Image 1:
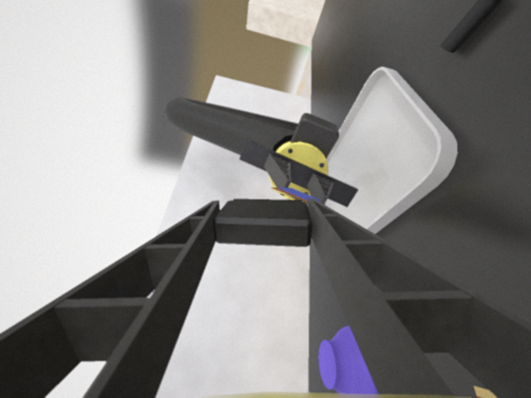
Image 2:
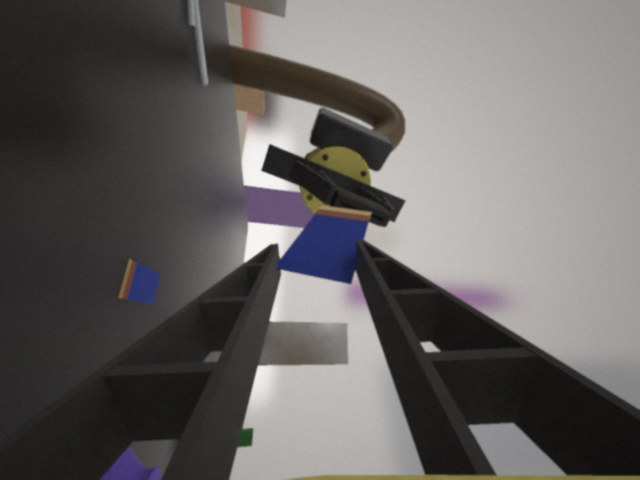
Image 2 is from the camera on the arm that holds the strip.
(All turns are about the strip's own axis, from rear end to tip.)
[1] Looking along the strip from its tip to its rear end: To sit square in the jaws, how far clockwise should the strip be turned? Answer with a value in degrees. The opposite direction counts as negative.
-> 3
